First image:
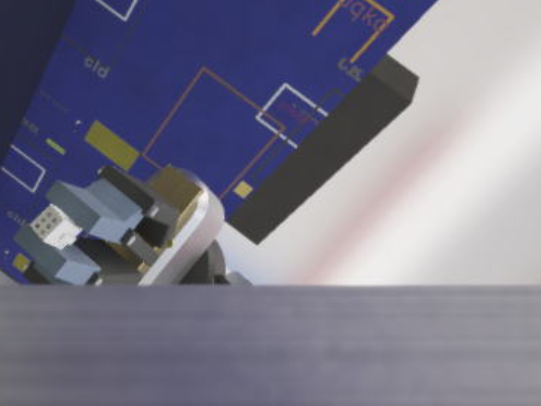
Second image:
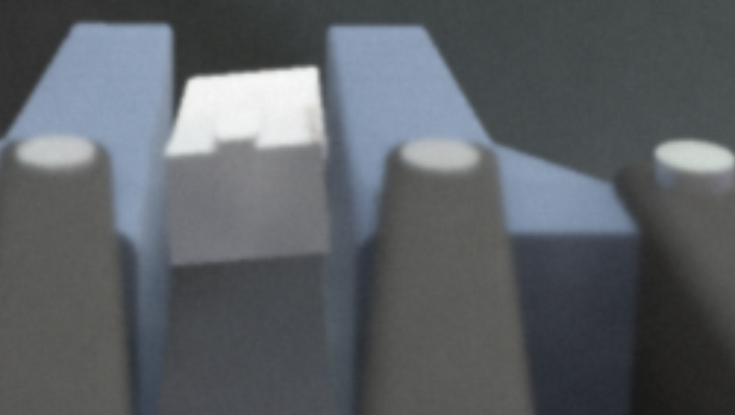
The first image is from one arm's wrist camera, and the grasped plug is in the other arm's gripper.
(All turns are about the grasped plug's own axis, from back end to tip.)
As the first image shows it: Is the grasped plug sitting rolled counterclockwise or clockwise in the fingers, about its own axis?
Clockwise
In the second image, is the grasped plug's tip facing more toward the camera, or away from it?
Away
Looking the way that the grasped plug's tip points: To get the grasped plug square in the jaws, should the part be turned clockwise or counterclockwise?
Clockwise
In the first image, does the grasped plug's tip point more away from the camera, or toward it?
Toward
